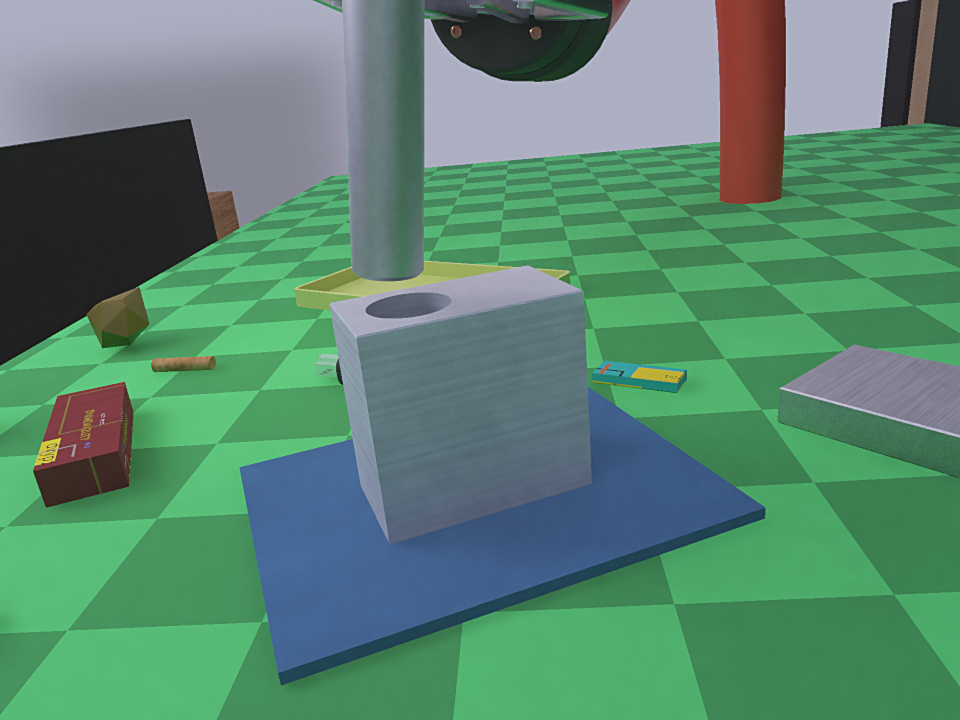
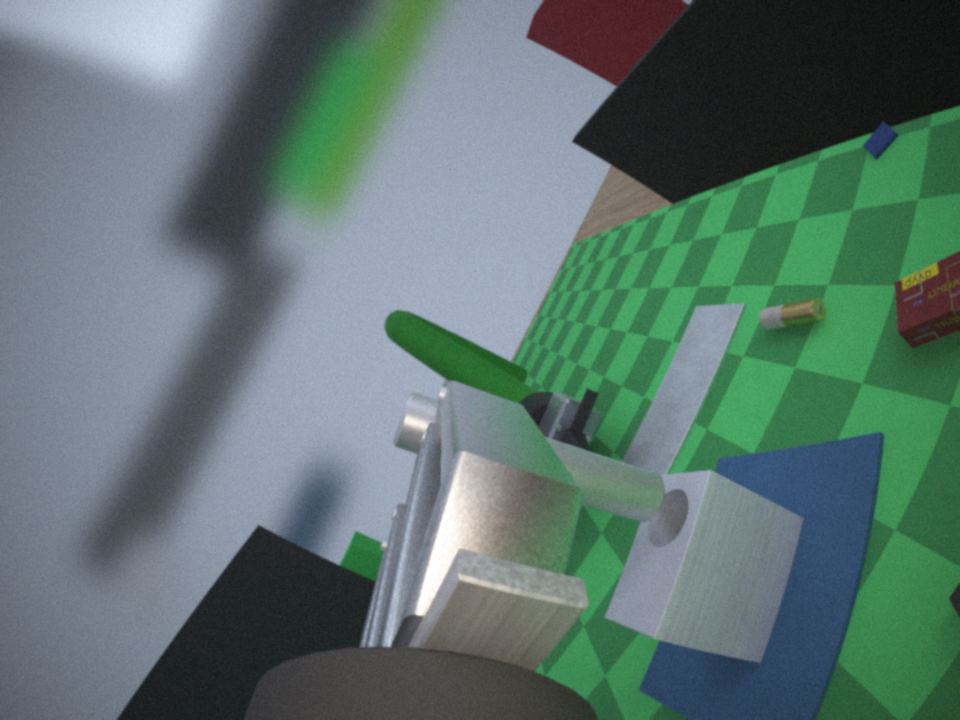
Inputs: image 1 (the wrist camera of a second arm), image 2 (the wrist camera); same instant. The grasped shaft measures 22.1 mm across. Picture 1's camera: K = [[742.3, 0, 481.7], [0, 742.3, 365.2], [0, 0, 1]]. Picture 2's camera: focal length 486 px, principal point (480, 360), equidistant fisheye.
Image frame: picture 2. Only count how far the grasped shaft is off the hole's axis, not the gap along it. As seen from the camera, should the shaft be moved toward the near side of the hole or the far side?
near
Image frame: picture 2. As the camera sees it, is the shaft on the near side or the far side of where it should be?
the far side
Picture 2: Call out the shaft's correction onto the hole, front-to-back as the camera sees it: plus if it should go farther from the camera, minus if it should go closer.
-1 mm
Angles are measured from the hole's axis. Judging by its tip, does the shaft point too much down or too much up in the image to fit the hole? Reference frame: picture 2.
up
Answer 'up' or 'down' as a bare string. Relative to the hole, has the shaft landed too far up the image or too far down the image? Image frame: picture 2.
up
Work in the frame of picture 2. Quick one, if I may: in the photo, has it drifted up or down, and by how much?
Up, 5 mm
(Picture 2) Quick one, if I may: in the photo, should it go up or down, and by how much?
Down, 5 mm
